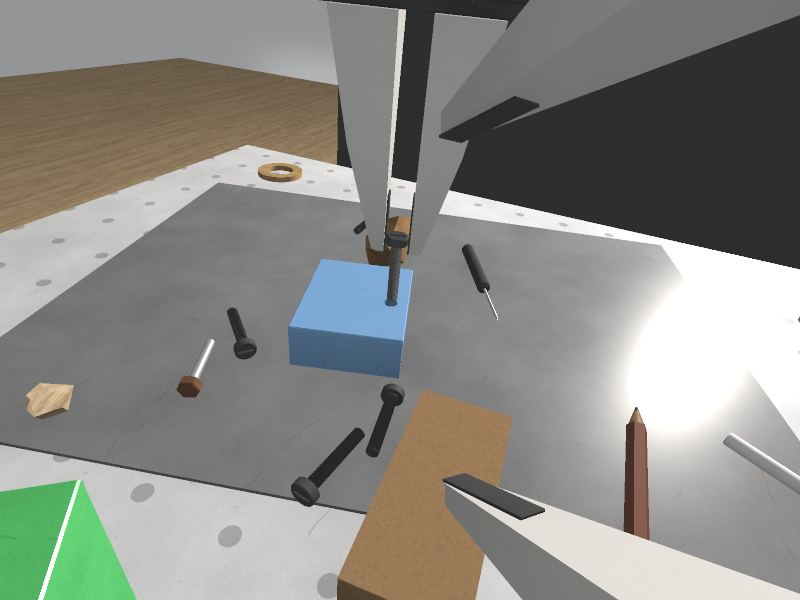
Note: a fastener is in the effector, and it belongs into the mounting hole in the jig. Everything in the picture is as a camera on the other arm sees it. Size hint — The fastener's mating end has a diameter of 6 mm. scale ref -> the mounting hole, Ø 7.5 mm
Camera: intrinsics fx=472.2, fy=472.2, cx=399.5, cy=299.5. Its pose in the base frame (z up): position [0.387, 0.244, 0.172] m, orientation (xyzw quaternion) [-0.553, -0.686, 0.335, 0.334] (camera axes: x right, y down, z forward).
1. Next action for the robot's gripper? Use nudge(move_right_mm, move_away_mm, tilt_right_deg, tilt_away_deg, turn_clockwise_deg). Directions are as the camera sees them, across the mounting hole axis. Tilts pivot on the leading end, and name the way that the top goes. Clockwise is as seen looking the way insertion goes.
nudge(-0.5, -0.2, 0, 0, 0)
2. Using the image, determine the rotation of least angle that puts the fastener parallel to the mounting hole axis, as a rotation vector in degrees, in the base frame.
[0, 0, 0]
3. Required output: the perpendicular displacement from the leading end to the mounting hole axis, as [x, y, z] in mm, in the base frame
[0.2, -0.4, 0.0]
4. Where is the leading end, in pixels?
(391, 298)
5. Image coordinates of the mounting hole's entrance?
(390, 302)
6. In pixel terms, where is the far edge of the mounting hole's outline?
(391, 299)
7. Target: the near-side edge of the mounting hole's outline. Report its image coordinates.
(390, 306)
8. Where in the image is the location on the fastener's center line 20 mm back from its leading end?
(394, 267)
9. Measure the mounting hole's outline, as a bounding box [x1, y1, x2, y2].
[384, 299, 397, 306]
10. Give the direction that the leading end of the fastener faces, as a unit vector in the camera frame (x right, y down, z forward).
[-0.09, 0.83, 0.55]
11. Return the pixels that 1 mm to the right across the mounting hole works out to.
1.8
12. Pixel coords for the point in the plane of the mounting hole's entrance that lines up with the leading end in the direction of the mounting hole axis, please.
(391, 302)
